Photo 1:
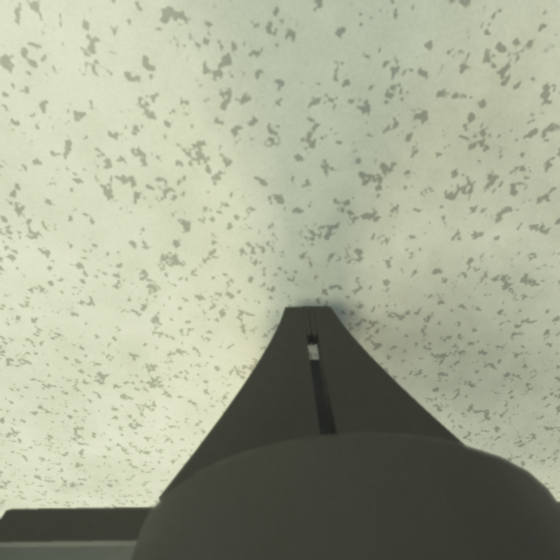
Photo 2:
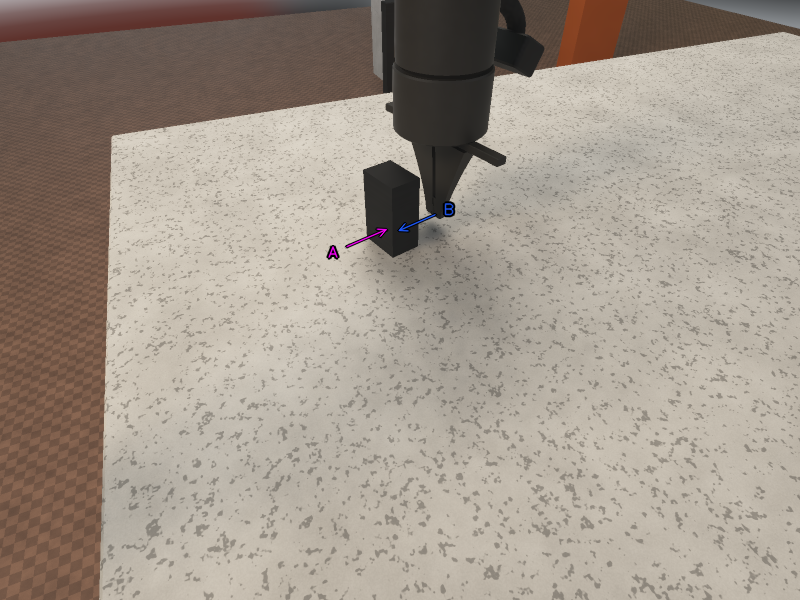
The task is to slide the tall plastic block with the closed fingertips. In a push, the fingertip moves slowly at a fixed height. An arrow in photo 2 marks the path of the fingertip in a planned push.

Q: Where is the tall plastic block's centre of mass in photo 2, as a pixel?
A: (391, 209)
